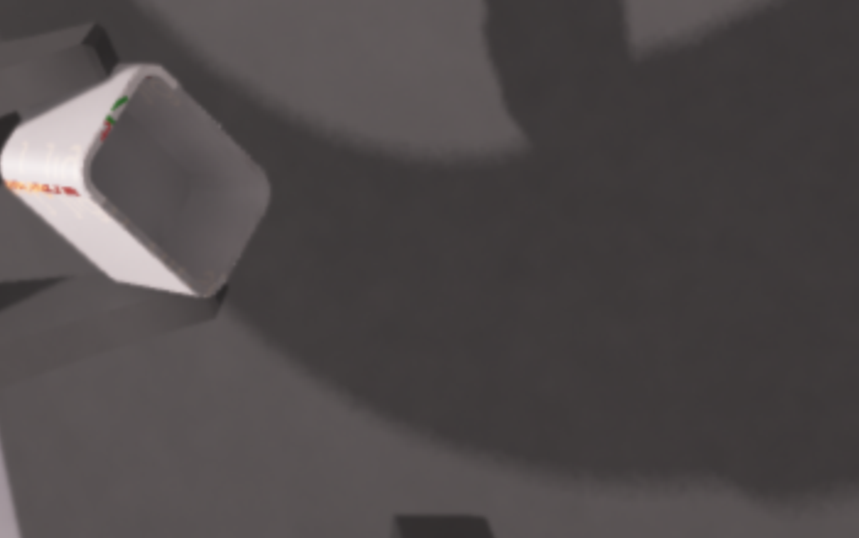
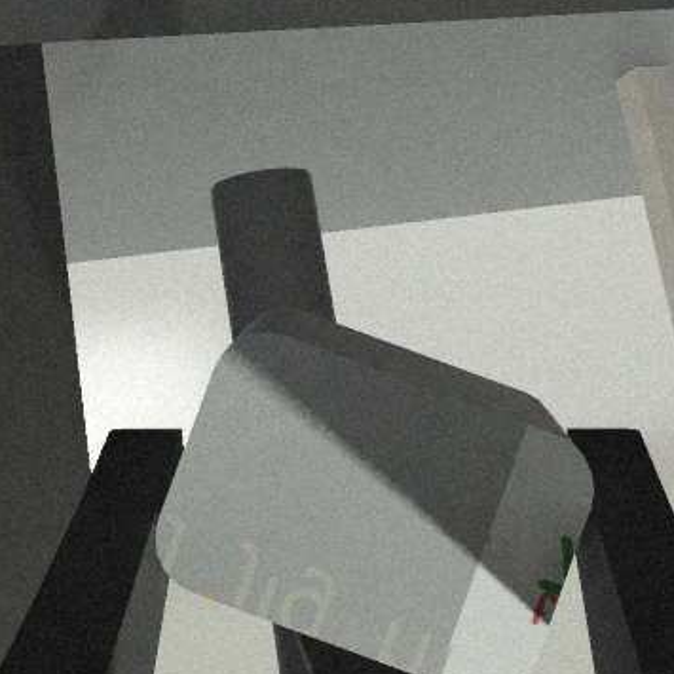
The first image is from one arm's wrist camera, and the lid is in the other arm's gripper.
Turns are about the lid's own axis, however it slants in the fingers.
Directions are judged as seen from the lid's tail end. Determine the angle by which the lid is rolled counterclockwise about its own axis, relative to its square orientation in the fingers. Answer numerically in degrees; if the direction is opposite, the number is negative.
-20

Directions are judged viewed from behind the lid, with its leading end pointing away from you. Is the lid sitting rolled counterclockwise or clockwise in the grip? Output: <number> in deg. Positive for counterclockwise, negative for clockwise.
-20

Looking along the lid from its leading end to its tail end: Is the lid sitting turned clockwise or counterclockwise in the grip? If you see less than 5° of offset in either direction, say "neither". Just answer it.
counterclockwise
